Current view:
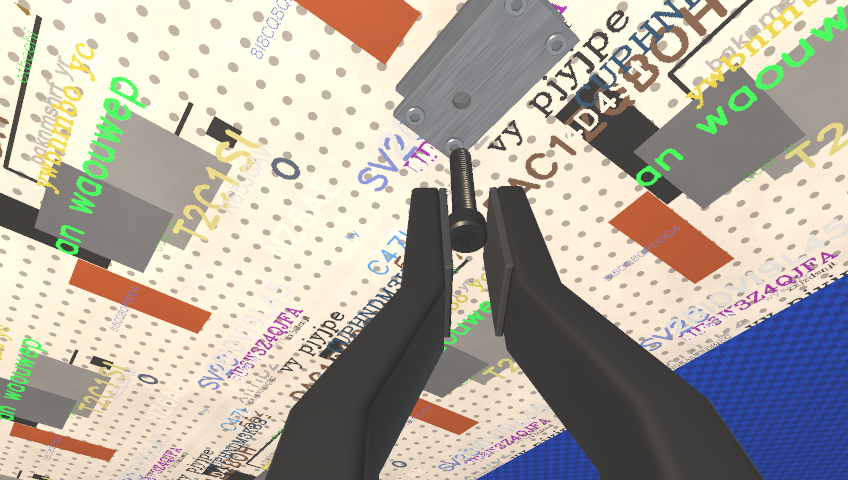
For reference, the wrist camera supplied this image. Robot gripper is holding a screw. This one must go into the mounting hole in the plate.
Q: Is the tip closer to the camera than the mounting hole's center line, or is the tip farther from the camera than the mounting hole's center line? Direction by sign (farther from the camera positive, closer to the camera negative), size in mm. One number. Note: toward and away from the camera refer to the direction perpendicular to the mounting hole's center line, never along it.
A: -2.7
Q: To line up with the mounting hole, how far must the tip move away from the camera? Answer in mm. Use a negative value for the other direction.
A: 2.7
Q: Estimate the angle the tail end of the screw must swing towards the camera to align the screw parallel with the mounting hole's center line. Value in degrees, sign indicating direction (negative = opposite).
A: -1
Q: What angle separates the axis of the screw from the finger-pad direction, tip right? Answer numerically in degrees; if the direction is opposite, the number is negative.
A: 2
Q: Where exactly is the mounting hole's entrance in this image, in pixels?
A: (461, 100)
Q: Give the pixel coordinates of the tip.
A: (460, 156)
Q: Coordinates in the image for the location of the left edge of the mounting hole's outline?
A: (452, 102)
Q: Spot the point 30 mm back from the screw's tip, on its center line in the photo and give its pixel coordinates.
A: (465, 223)
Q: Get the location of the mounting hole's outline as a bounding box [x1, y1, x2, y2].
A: [452, 91, 471, 109]
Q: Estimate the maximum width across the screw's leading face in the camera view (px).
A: 21 px
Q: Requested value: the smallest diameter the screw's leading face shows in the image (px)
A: 18 px
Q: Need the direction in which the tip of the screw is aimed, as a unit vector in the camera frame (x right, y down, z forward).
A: [0.02, -0.64, 0.77]
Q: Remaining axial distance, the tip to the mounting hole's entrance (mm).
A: 40.3 mm
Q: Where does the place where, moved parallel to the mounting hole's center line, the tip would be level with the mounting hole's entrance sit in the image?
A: (453, 94)
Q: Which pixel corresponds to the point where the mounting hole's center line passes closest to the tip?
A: (470, 163)
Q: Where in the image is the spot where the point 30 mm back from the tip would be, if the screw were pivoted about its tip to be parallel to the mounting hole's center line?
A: (467, 224)
